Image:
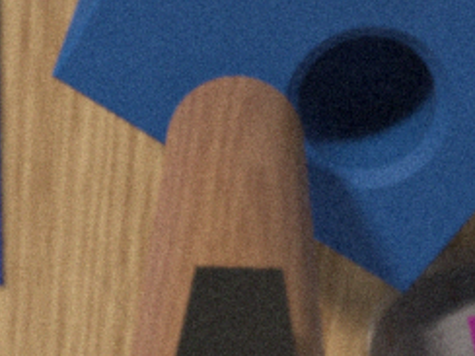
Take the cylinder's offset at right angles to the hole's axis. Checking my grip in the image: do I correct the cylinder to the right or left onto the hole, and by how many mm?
Right, 18.0 mm
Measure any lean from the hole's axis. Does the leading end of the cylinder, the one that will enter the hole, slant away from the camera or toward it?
away
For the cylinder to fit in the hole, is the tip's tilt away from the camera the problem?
Yes
